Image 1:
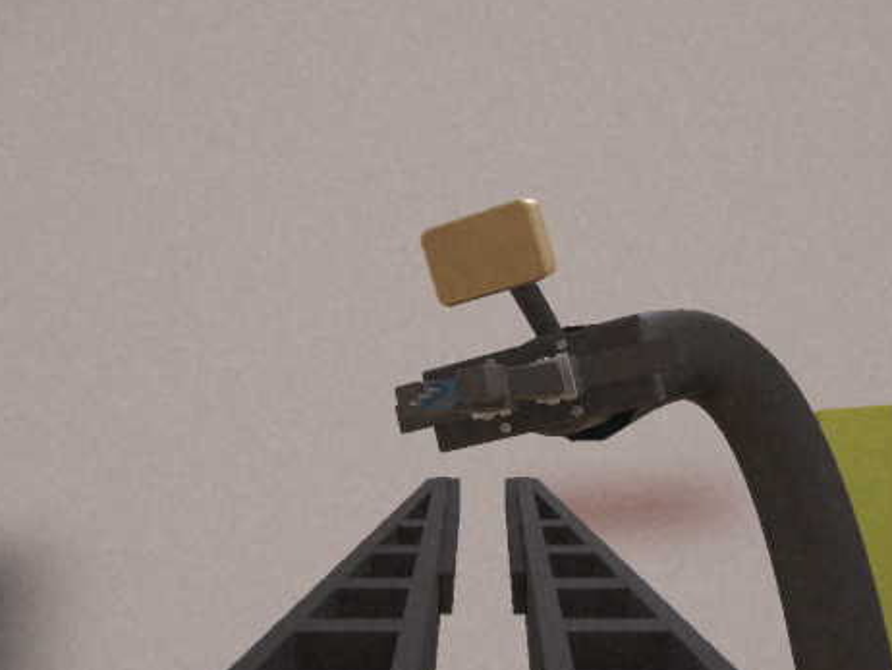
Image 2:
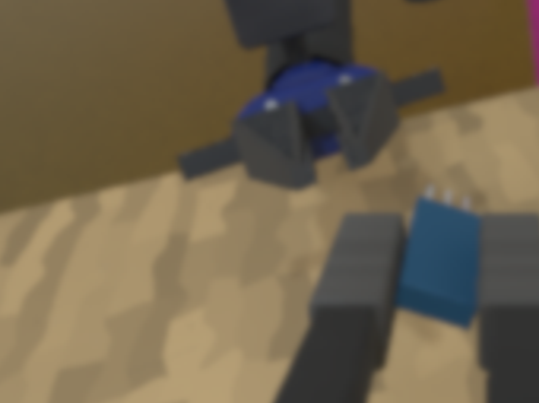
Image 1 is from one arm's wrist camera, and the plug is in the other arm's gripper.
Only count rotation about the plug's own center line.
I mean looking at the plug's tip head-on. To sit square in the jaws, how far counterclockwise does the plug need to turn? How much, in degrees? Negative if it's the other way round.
-20
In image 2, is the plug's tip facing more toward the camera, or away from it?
Away
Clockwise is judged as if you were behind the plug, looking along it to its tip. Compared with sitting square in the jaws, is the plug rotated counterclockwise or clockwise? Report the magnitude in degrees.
20° clockwise
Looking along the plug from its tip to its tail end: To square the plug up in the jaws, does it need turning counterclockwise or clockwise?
Clockwise
